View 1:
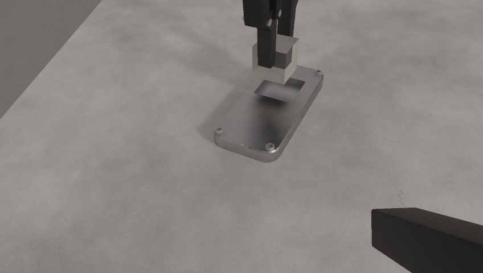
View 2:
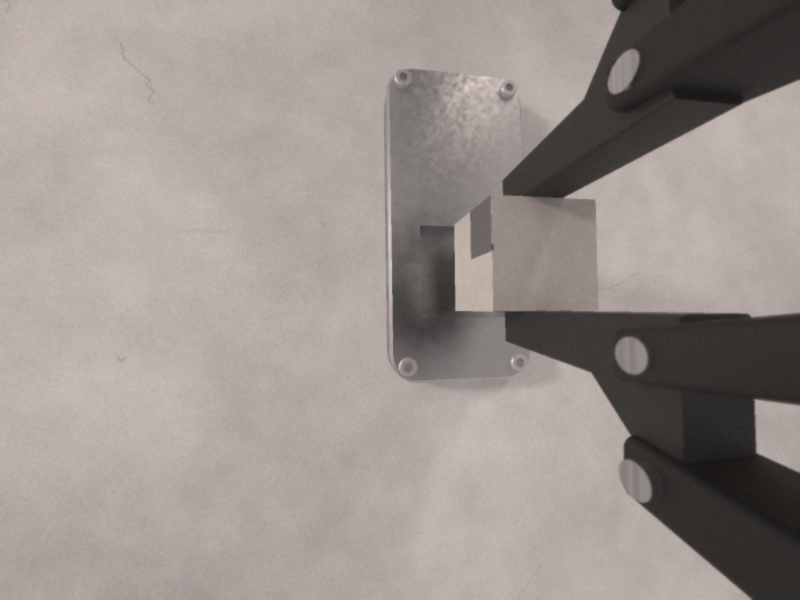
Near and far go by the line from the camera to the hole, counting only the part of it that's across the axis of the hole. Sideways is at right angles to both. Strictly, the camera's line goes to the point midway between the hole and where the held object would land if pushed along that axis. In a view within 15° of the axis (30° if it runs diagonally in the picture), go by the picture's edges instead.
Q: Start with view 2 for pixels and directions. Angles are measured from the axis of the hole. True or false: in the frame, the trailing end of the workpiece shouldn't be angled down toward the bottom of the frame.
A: True
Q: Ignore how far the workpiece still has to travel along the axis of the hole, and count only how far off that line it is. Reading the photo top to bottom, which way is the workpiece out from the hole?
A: Toward the bottom
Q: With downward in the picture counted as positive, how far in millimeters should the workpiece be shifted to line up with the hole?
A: -2 mm
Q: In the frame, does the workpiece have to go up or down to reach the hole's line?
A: It has to go up in the frame.
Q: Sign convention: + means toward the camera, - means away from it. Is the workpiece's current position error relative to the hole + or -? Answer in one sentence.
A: The error is -.
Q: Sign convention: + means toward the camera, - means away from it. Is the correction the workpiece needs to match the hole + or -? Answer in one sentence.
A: The correction is +.
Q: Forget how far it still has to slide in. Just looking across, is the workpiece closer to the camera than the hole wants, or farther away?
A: farther away
